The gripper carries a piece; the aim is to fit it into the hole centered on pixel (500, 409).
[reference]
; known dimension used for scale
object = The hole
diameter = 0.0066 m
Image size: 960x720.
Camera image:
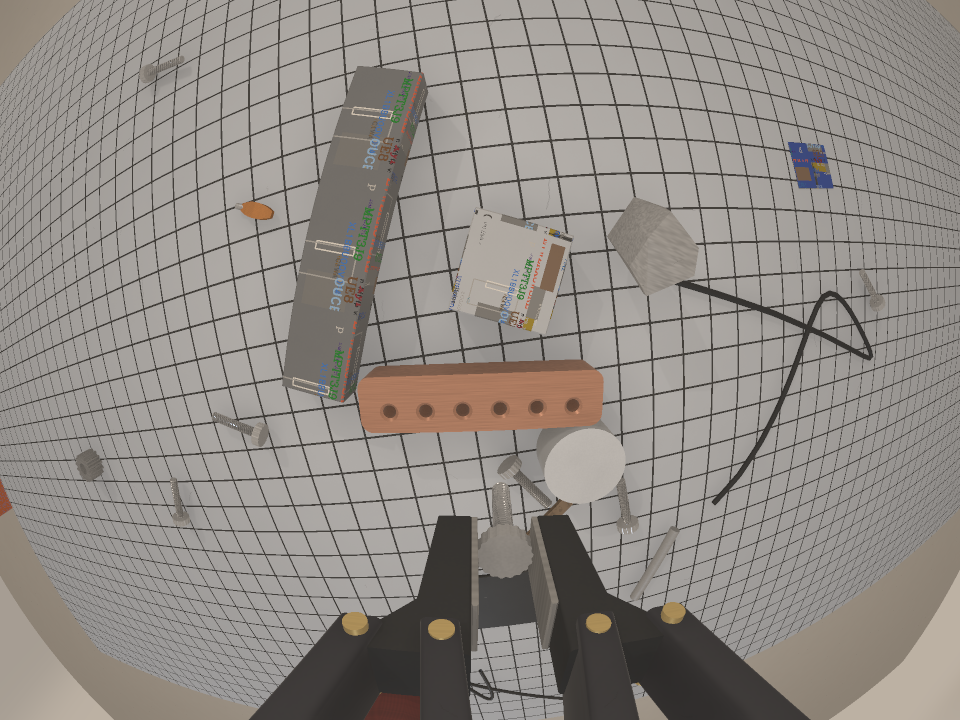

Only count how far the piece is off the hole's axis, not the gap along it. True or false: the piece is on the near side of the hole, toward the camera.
False

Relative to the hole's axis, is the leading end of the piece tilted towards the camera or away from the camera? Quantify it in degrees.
Away, 3.1°

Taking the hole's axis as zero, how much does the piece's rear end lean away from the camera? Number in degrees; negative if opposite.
-3.1
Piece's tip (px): [500, 489]
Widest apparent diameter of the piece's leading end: 17 px
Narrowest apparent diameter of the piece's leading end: 15 px
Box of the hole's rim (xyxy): [493, 403, 507, 416]
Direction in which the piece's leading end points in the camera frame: [0.03, -0.17, 0.99]
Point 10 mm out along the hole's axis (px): [501, 416]
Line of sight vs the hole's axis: 19.2°
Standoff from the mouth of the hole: 63.6 mm
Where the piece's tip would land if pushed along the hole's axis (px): [492, 423]
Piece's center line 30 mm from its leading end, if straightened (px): [507, 544]
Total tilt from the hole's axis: 3.5°
